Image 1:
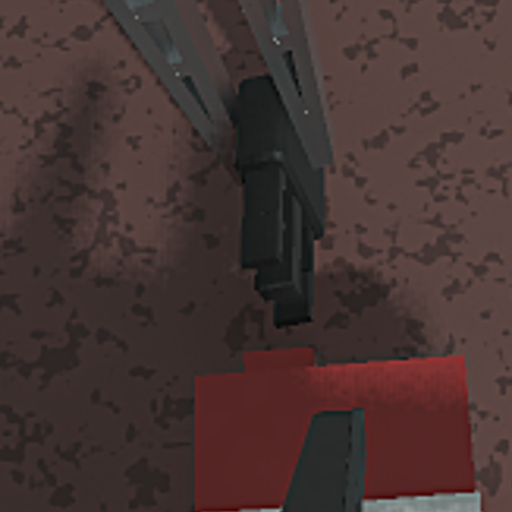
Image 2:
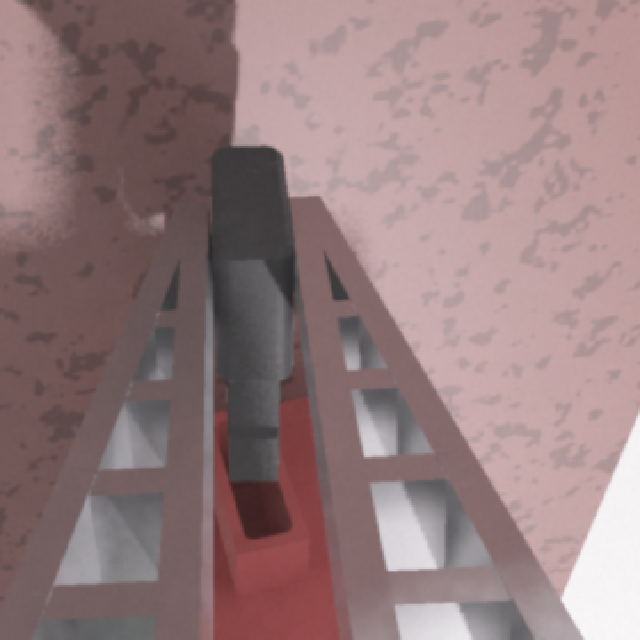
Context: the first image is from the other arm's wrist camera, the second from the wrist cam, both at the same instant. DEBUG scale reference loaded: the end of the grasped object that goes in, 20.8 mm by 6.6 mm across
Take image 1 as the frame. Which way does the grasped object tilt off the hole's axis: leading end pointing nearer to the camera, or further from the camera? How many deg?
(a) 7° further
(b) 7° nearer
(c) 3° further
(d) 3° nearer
b
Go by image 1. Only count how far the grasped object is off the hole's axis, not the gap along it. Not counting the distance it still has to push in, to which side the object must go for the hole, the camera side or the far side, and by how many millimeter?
To the far side, 3 mm.
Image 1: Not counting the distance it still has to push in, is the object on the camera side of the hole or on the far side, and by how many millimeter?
On the camera side, 3 mm.
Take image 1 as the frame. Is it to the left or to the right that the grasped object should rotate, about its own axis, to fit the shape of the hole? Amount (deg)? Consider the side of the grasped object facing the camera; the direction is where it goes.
right, 12°
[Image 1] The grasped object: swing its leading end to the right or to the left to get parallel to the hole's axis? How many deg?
right, 3°
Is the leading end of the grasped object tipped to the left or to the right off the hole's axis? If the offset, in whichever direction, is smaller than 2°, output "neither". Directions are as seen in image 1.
left
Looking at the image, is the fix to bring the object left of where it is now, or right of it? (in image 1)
The fix is to bring it right.
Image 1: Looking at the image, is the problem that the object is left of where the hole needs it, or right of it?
It's left of it.
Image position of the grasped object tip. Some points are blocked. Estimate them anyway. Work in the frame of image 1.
(277, 293)
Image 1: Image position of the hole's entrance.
(287, 385)
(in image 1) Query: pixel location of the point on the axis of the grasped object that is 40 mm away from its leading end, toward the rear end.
(283, 119)
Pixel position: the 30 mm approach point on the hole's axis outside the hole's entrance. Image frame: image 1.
(282, 232)
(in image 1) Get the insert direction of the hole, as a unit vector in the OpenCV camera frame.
[0.08, 0.88, -0.48]
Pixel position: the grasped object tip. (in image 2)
(251, 429)
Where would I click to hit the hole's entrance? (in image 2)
(251, 474)
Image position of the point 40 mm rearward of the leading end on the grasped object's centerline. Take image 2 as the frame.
(250, 194)
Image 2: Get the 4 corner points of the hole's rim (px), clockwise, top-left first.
(212, 423), (256, 414), (294, 530), (246, 541)
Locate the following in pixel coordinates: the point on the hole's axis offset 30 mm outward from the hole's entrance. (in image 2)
(251, 345)
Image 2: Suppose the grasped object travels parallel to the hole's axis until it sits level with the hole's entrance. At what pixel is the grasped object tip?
(251, 493)
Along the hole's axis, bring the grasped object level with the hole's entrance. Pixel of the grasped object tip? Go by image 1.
(279, 376)
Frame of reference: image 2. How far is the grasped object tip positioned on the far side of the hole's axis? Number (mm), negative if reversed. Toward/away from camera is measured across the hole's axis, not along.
-3
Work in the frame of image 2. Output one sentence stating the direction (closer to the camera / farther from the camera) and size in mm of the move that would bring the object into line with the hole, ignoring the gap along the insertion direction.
Move it 3 mm farther from the camera.
